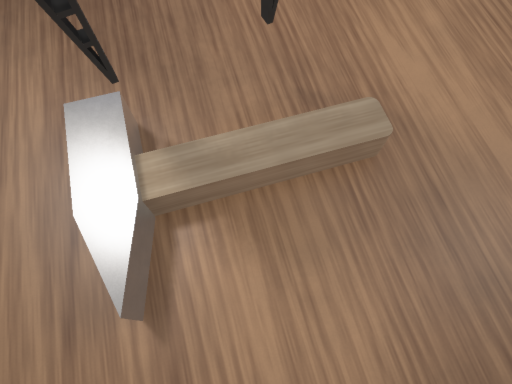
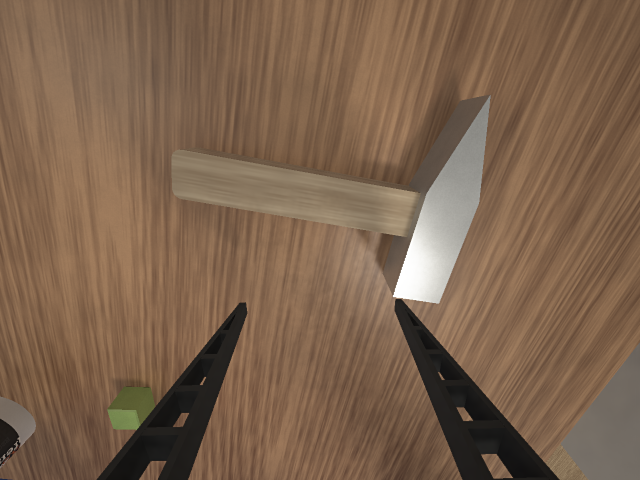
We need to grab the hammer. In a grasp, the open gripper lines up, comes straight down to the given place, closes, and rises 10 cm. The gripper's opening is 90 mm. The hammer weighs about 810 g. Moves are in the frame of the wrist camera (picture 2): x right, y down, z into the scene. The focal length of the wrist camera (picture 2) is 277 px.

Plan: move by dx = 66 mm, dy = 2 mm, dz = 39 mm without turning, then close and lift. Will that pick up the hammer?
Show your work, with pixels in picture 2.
Open fingertips: (349, 297) and (469, 295)
Their height above the table: 11 mm
Way in: clear.
Between the pads: nothing. They close 4 mm to the side of it.
Answer: No.

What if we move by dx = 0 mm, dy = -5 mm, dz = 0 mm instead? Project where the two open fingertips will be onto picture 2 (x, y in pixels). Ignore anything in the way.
(246, 299) and (394, 296)

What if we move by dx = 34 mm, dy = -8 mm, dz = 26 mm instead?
(304, 287) and (432, 284)
